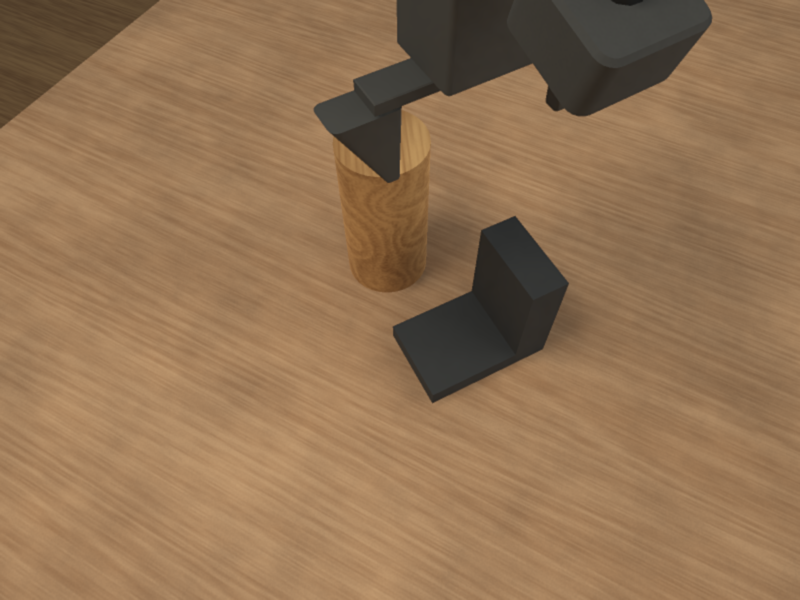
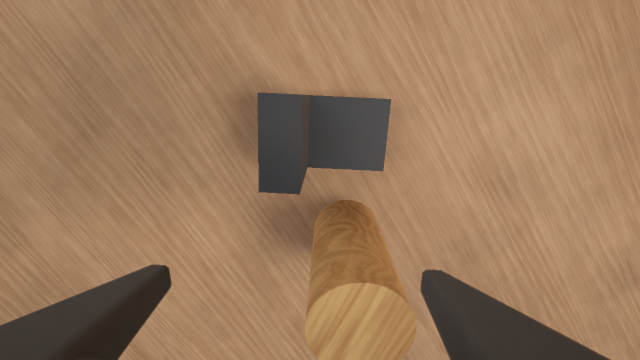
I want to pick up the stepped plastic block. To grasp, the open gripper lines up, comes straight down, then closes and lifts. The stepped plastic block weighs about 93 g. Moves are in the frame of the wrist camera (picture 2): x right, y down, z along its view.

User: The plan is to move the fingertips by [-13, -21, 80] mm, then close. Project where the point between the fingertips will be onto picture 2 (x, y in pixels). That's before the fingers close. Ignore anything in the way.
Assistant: [284, 198]

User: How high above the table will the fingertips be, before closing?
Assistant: 45 mm

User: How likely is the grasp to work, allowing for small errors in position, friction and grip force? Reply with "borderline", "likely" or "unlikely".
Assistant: unlikely

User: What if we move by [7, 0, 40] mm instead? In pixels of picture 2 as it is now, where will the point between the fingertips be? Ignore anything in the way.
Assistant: [316, 249]

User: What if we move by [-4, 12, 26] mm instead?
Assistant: [291, 287]
